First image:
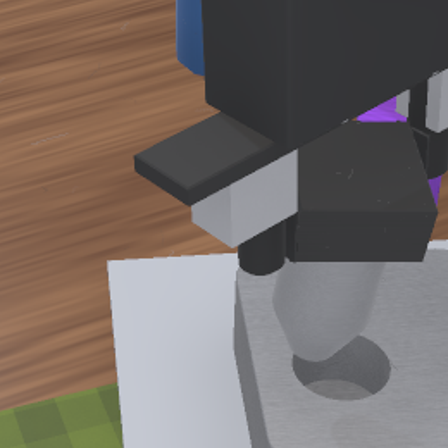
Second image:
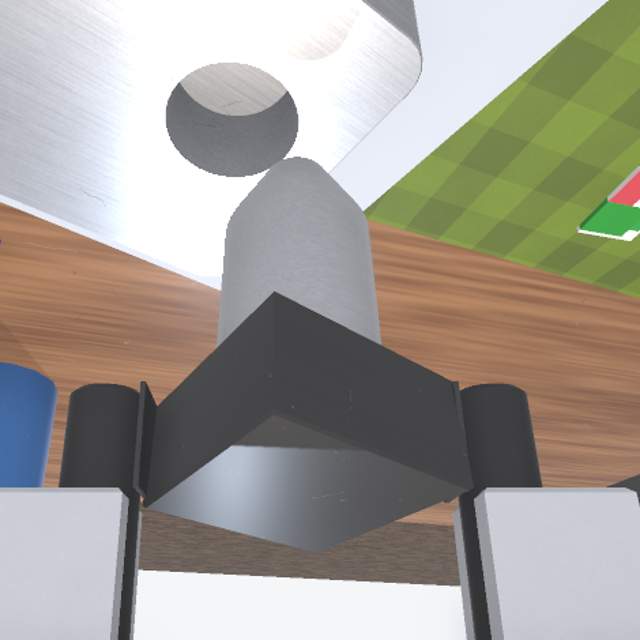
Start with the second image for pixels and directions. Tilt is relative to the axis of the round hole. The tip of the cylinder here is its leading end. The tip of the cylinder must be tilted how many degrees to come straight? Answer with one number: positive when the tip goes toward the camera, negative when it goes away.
+7°
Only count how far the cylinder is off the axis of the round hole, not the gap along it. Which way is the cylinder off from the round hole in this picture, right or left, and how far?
Right, 15.3 mm
